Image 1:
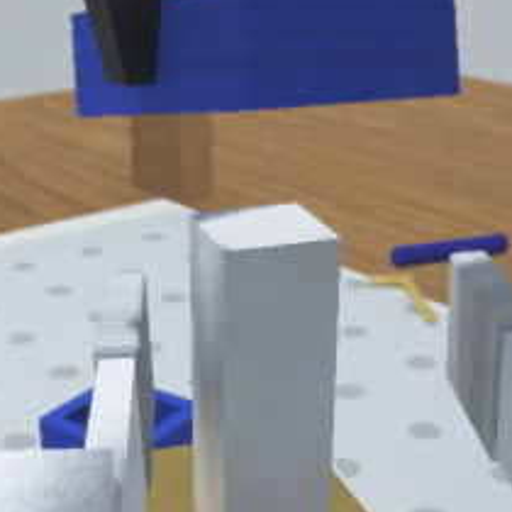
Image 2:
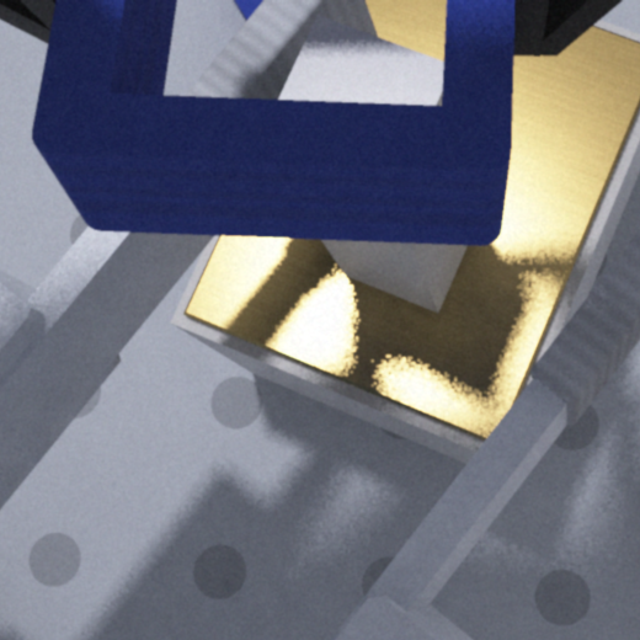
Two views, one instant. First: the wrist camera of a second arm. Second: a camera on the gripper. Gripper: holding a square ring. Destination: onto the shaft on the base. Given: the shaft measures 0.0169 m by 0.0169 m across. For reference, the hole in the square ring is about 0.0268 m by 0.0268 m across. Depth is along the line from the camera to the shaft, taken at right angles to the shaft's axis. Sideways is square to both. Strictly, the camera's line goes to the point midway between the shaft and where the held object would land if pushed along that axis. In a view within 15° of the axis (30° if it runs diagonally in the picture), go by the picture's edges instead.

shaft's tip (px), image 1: (262, 225)
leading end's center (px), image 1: (266, 105)
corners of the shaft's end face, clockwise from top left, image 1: (189, 214), (296, 203), (340, 238), (223, 251)
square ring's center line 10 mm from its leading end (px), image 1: (261, 31)
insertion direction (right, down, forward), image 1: [0.00, 0.97, 0.24]
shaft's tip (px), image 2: (355, 105)
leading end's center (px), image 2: (307, 60)
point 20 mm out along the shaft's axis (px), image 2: (323, 26)
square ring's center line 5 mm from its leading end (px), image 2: (302, 28)
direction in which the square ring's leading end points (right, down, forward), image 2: [-0.01, 0.34, 0.94]
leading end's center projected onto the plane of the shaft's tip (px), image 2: (338, 127)
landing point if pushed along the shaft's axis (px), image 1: (265, 232)

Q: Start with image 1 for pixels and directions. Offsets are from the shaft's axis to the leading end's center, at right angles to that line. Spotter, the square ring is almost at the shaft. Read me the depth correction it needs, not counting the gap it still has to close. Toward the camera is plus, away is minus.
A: -3.1 mm

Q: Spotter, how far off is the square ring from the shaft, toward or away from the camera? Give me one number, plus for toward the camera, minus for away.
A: +3.1 mm

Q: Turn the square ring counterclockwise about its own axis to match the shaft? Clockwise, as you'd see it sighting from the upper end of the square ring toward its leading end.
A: no

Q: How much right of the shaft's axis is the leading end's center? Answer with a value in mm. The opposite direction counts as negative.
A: +0.4

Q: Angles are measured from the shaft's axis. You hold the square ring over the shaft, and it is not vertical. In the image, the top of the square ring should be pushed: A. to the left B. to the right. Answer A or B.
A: B

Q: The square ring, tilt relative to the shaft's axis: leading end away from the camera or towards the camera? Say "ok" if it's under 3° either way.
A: towards

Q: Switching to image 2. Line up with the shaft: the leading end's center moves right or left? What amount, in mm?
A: 2.7 mm right

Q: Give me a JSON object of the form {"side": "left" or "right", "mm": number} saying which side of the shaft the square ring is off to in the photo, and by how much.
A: {"side": "left", "mm": 2.7}

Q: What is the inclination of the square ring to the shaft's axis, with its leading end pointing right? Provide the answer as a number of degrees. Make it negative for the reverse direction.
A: -8
